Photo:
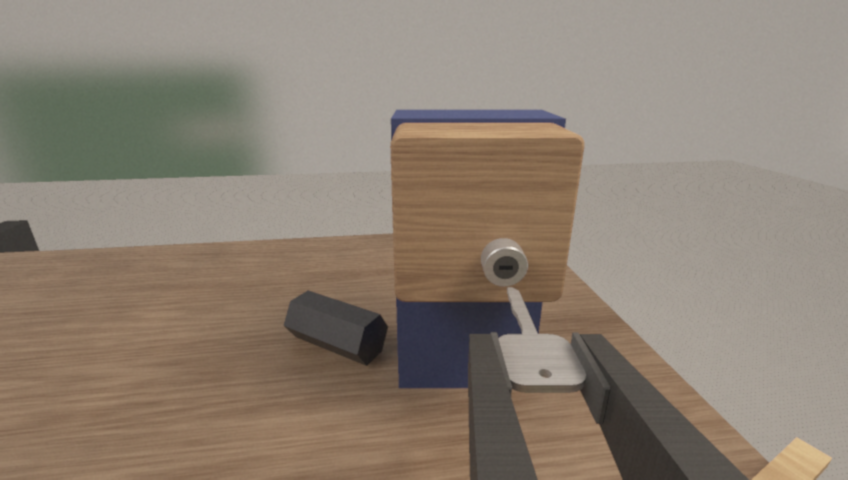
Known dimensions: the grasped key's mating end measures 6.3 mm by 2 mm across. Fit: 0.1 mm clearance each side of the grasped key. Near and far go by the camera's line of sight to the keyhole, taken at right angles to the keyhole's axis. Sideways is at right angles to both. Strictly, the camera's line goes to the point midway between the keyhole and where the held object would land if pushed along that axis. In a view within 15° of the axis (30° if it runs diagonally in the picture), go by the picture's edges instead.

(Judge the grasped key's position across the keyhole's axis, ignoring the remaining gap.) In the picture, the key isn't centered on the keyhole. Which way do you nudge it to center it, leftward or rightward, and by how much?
Rightward, 2.0 mm
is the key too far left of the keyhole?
yes
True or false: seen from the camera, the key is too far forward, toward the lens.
True
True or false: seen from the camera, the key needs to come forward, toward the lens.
False
